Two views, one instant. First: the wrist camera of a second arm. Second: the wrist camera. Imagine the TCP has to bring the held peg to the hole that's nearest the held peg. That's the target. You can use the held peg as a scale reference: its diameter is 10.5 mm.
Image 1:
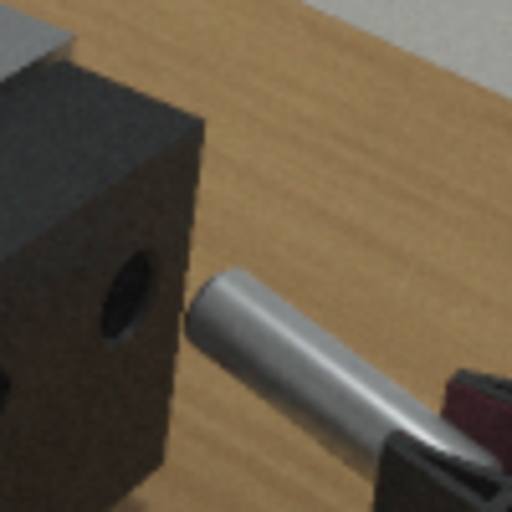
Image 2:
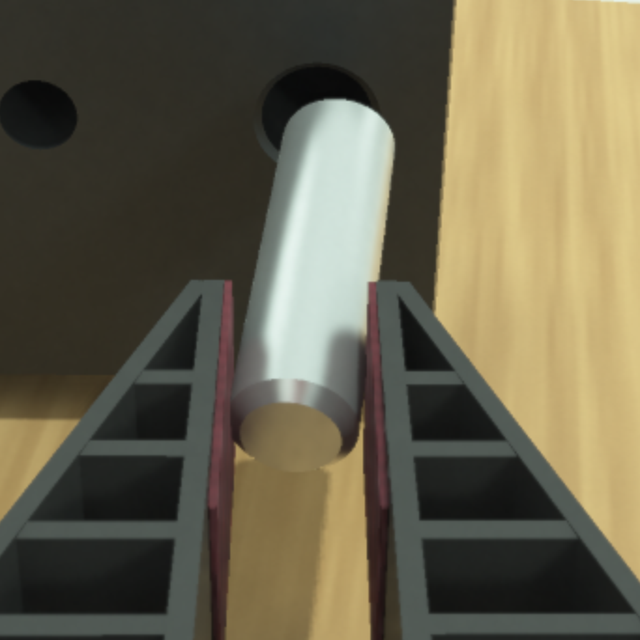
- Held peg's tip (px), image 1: (207, 299)
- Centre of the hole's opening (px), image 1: (130, 297)
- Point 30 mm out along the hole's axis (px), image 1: (356, 407)
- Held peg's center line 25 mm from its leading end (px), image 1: (379, 431)
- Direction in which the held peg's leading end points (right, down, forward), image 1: [-0.66, -0.48, 0.58]
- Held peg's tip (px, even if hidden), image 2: (340, 136)
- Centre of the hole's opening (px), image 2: (317, 120)
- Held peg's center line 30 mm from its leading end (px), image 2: (303, 359)
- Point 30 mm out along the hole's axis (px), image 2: (319, 284)
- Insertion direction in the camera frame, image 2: [-0.03, -0.53, 0.85]
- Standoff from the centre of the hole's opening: 8.9 mm
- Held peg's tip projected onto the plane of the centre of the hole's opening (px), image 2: (338, 93)
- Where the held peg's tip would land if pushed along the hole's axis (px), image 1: (142, 269)

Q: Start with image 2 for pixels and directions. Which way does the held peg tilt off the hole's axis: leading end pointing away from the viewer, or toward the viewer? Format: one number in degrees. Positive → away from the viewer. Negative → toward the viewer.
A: -9.2

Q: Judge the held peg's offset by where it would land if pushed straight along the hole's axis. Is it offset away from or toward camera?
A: Toward

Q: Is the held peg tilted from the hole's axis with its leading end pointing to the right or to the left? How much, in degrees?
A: Right, 6.8°

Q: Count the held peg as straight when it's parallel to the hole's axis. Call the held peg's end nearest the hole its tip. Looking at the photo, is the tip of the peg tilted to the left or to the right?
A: To the right.

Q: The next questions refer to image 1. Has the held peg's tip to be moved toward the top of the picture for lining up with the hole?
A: No

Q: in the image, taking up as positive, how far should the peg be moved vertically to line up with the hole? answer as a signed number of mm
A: -3.7 mm
